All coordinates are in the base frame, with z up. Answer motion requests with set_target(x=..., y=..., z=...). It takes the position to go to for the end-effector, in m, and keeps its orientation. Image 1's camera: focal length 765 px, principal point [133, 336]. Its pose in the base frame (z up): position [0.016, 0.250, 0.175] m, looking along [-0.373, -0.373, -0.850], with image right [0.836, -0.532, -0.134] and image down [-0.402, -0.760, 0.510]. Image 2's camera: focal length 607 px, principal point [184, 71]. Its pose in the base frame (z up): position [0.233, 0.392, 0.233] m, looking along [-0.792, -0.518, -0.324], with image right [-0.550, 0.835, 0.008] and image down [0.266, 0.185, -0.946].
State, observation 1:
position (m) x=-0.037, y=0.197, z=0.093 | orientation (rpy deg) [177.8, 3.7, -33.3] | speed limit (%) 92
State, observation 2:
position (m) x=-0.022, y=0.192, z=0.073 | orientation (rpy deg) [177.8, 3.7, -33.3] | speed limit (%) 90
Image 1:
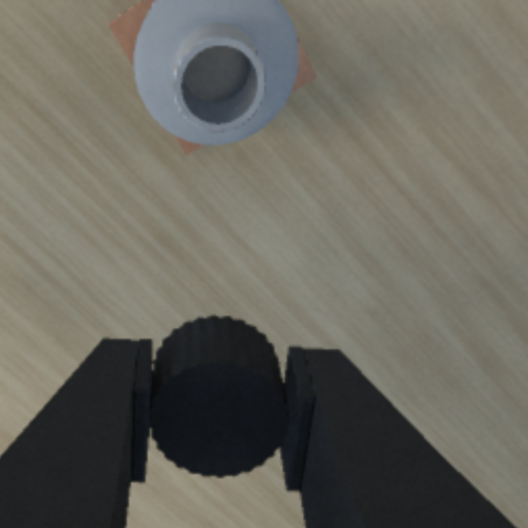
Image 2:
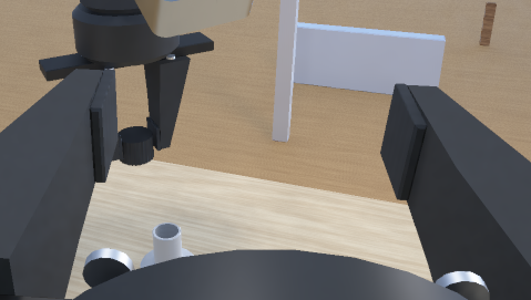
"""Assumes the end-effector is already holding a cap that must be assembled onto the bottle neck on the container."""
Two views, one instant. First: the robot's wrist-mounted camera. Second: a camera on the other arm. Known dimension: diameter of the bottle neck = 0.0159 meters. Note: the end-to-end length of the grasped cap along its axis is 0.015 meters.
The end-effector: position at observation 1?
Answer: x=-0.037, y=0.197, z=0.093
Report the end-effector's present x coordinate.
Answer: -0.022
